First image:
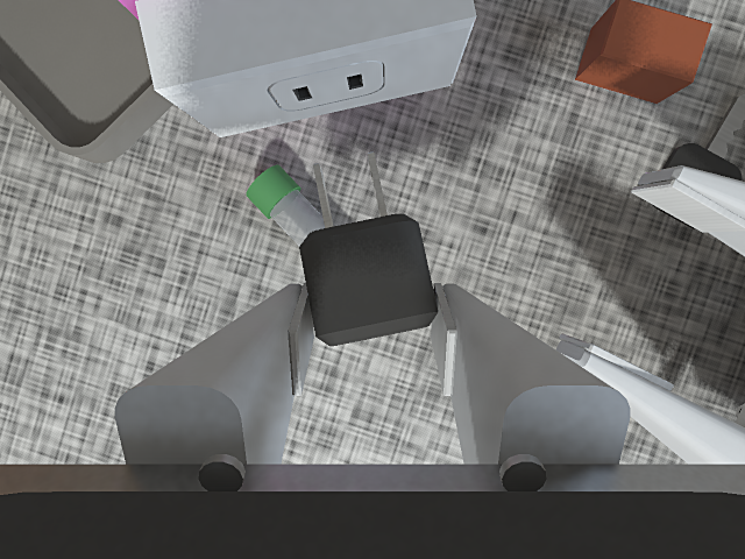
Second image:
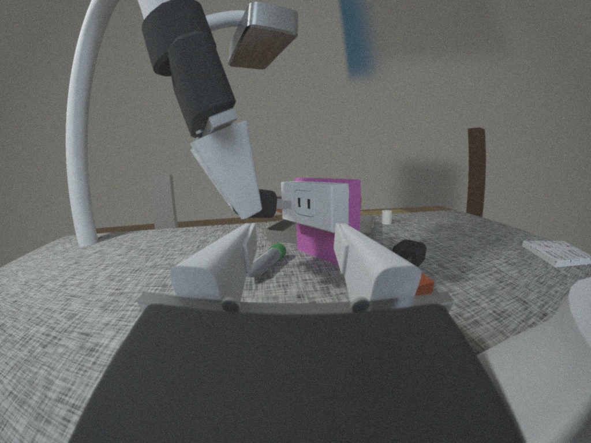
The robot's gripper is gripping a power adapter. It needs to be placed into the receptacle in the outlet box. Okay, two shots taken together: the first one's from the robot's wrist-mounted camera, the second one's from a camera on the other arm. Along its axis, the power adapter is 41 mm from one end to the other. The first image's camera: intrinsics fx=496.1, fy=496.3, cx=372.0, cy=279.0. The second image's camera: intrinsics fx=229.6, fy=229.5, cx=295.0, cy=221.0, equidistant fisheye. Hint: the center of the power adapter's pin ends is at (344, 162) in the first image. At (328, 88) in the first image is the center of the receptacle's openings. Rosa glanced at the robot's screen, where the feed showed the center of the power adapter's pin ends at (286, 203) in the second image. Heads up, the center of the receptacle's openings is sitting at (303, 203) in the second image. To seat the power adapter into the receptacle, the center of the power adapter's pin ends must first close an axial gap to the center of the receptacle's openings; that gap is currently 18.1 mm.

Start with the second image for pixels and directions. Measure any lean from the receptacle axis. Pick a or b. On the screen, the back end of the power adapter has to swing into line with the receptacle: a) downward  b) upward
a
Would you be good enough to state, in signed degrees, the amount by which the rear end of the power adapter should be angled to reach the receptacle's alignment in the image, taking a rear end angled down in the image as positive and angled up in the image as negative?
+9.1°
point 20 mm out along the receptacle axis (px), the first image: (346, 171)
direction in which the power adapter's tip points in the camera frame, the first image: [-0.20, -0.97, 0.13]
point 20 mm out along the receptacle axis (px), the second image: (284, 206)
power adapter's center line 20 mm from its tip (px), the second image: (264, 203)
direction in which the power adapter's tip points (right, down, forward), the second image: [0.78, -0.01, 0.62]
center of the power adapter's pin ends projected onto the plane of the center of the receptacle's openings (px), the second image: (303, 201)
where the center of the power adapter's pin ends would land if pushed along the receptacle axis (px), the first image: (328, 85)
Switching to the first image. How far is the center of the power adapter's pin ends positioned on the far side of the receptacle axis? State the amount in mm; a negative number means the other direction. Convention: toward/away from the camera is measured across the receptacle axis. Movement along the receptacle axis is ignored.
-1.6
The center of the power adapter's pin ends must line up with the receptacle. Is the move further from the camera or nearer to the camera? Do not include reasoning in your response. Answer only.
further
